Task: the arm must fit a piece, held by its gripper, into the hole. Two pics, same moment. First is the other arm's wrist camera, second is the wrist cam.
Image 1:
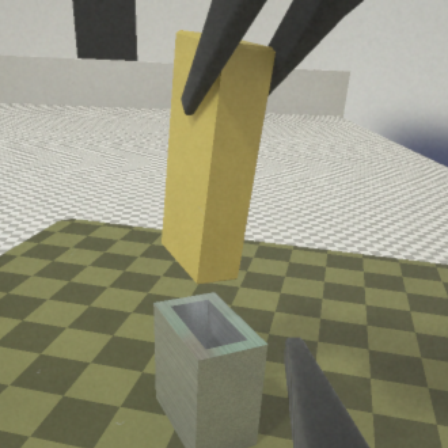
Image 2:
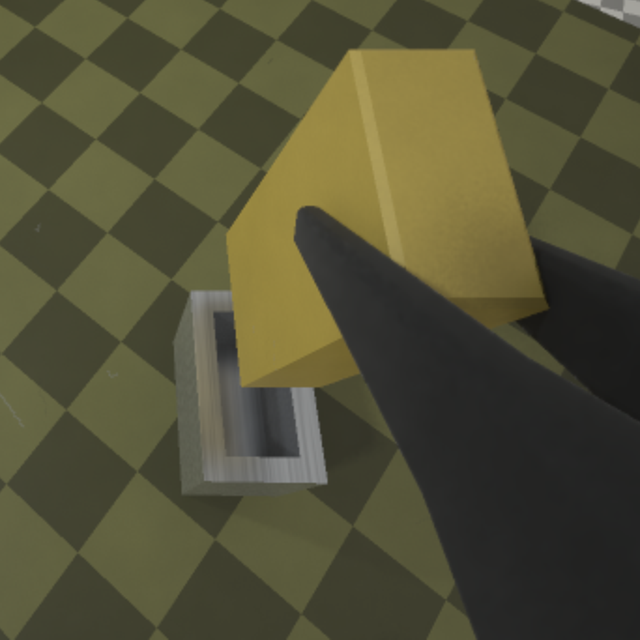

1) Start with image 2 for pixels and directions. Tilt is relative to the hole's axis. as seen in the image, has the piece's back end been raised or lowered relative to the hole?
it's been lowered.

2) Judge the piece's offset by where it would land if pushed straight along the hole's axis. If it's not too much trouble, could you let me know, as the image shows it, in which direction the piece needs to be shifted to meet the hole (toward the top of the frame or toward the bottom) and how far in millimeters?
Toward the bottom of the frame, 13.5 mm

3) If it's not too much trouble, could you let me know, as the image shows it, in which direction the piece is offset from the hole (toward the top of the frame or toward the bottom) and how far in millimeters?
Toward the top of the frame, 13.5 mm

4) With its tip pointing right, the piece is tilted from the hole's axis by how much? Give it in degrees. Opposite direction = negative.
-3

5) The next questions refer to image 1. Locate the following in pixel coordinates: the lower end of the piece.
(197, 262)

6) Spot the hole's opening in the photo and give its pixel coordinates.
(207, 322)

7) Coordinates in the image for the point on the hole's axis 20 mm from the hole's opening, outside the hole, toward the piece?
(208, 282)

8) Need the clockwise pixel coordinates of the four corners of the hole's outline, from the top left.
(170, 306), (208, 299), (247, 340), (205, 349)

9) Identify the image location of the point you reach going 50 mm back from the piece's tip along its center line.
(210, 148)

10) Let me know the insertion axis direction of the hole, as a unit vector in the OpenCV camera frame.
[-0.04, 0.86, 0.50]

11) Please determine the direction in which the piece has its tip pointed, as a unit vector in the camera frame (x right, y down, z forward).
[-0.13, 0.83, 0.54]

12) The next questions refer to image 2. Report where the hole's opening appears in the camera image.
(254, 380)

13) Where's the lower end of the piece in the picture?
(269, 308)

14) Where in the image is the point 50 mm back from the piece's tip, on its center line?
(341, 249)

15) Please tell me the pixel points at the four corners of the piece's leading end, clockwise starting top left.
(229, 240), (291, 240), (311, 383), (244, 383)

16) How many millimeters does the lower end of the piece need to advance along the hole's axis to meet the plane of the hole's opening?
24.1 mm

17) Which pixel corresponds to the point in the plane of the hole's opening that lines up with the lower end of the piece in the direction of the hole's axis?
(251, 334)

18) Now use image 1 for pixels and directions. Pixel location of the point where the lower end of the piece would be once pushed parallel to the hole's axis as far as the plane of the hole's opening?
(196, 309)

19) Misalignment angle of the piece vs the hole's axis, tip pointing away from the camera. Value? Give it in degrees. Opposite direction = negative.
3

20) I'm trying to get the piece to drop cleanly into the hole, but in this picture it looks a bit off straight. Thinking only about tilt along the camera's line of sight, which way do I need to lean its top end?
Away from the camera
